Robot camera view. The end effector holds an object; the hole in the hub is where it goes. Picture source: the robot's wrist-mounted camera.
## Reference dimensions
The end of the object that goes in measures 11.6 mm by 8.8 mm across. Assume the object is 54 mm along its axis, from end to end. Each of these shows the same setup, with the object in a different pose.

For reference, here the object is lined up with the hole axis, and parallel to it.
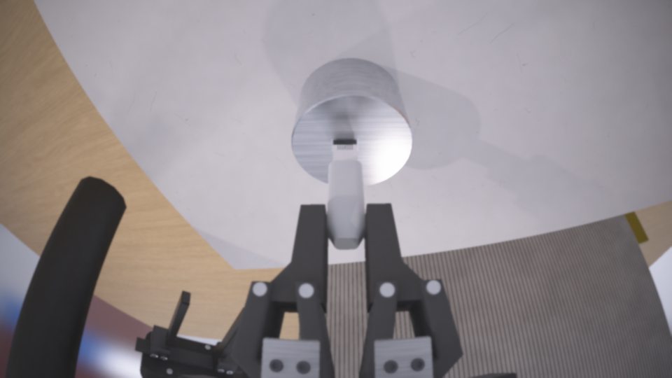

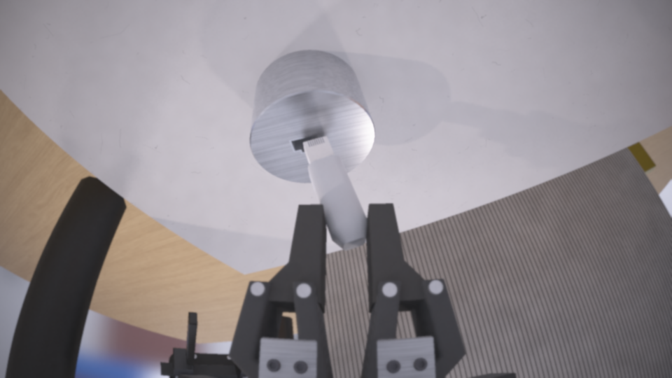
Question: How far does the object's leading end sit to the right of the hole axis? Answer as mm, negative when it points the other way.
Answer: 5.0
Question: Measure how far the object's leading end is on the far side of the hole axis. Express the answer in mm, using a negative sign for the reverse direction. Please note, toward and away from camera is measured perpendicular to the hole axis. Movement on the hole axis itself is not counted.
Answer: -2.3
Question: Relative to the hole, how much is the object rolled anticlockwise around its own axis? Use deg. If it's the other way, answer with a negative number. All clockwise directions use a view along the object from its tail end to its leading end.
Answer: -7
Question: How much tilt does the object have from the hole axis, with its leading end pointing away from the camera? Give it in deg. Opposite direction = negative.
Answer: -5
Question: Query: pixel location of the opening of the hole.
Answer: [304, 143]
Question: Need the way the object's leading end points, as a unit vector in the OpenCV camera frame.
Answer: [-0.32, -0.80, 0.51]

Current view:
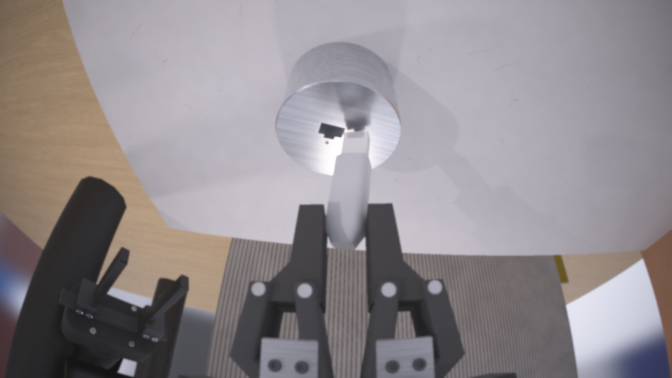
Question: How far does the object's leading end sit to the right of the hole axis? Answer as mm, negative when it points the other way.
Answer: 12.4
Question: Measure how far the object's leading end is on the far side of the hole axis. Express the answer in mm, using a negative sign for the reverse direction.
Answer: -1.2
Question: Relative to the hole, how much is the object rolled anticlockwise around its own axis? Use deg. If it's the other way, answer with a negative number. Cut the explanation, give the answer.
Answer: 29
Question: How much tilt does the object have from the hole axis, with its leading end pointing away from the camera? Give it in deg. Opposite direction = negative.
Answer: -10
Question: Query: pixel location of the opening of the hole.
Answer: [331, 130]
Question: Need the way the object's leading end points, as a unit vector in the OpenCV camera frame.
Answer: [0.14, -0.88, 0.46]

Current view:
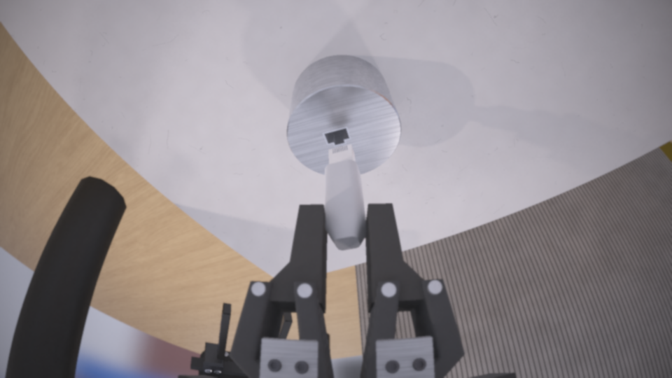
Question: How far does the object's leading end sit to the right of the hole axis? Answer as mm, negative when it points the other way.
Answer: 1.8
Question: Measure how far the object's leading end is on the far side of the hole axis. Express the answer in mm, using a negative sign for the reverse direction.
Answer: -0.7
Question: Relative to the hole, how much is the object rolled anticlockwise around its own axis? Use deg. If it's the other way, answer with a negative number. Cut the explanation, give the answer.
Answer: 0
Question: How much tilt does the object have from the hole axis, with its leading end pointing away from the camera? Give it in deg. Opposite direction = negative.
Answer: 0
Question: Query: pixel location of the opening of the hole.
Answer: [336, 136]
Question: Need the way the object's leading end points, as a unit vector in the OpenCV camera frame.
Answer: [-0.03, -0.73, 0.68]

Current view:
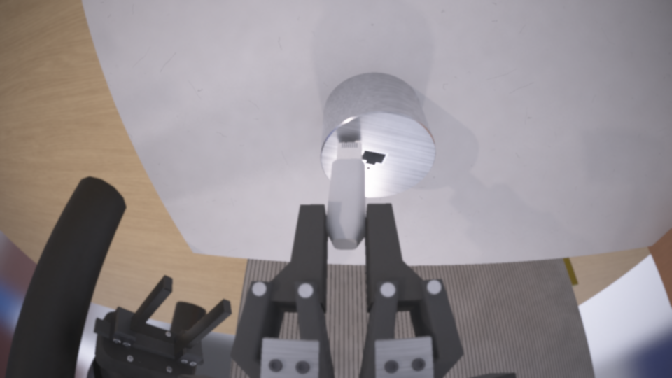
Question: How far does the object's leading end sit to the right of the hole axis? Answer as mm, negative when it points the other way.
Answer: -11.5
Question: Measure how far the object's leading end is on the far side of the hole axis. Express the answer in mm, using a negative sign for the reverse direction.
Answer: -11.0
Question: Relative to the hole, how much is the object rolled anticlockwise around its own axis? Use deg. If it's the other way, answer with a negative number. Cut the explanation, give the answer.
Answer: 20
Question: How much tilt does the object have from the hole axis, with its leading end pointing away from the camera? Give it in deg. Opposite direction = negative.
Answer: -2
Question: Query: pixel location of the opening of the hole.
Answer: [373, 156]
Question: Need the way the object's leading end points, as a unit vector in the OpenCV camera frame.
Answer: [0.07, -0.78, 0.63]

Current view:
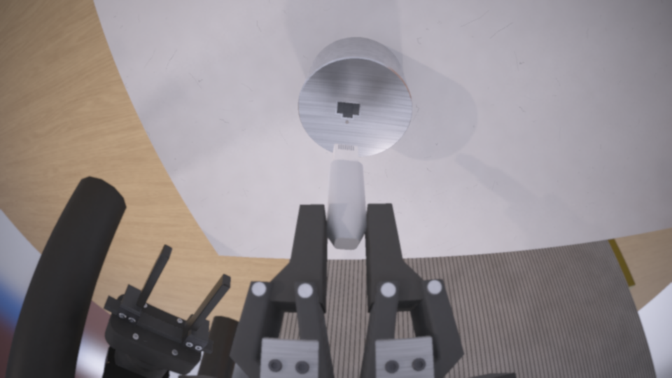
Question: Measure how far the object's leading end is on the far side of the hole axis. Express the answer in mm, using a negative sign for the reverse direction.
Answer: 11.5
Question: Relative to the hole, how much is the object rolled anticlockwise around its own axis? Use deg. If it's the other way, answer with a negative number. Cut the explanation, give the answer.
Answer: -4
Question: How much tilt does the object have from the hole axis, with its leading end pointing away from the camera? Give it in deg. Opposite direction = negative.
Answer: -5
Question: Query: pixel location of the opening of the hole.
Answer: [348, 108]
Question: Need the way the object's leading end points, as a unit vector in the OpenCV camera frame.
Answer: [0.01, -0.75, 0.66]
